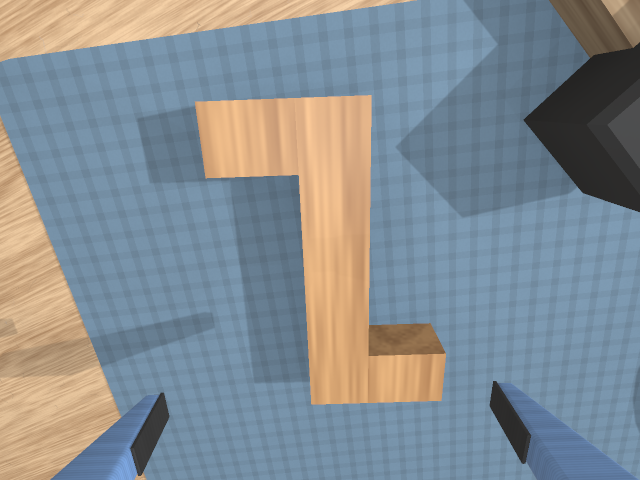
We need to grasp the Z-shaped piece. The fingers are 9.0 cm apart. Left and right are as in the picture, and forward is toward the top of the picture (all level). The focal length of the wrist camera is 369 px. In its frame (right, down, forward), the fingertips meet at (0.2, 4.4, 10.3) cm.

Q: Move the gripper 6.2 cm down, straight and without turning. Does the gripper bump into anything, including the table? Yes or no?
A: No
